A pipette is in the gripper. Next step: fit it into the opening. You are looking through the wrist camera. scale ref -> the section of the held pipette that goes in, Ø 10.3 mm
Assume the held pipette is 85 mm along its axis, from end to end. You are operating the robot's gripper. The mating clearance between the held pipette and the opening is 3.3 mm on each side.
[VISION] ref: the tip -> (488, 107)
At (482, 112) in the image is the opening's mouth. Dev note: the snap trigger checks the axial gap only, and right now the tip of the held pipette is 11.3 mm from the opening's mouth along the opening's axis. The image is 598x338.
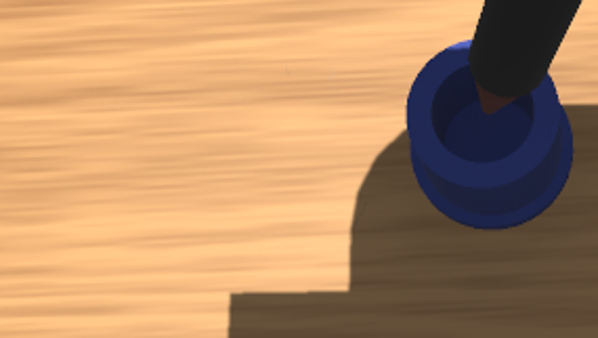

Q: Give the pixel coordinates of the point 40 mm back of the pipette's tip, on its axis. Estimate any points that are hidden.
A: (523, 21)
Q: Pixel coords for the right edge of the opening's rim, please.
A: (534, 111)
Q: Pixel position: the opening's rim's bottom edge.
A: (482, 162)
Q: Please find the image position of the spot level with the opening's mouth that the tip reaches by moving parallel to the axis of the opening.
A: (493, 125)
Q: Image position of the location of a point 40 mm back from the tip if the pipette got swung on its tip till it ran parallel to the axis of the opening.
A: (469, 29)
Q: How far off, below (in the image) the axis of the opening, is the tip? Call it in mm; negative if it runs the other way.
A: 2.2
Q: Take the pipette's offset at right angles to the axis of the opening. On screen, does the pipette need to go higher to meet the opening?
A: Yes
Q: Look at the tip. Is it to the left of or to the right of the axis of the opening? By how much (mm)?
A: right, 1.7 mm
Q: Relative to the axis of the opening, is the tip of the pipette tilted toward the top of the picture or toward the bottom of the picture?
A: down
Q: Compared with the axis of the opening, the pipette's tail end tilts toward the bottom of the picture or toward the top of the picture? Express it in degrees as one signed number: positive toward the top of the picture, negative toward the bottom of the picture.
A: 1.8
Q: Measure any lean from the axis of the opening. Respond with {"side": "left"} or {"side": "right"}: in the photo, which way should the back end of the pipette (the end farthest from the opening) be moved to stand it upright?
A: {"side": "left"}
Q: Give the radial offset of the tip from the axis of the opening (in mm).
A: 2.8 mm
